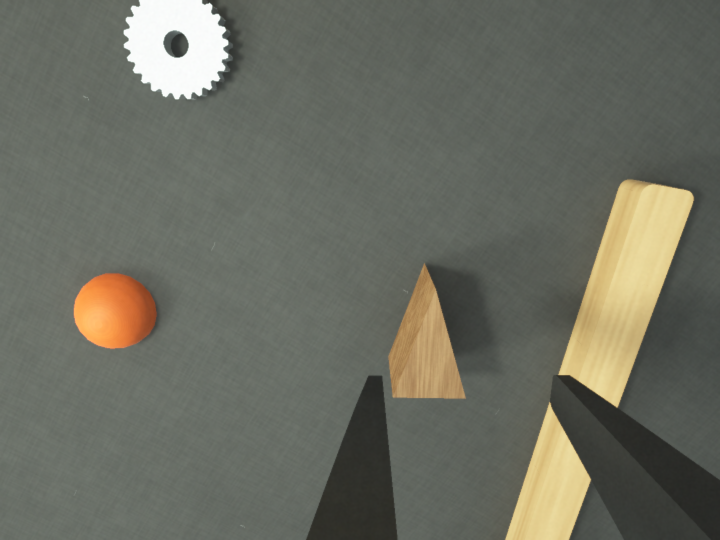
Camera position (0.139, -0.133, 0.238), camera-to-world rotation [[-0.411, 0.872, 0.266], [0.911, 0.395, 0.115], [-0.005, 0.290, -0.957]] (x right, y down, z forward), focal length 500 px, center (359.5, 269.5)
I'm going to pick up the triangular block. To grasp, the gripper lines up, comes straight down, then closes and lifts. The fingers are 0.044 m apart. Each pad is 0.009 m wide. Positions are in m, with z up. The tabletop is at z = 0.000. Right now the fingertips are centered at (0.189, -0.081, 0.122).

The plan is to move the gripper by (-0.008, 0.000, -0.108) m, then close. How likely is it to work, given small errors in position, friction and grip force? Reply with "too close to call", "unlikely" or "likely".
too close to call

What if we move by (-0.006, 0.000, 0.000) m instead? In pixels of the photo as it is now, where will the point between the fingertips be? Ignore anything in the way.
(476, 371)

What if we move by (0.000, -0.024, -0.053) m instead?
(376, 286)
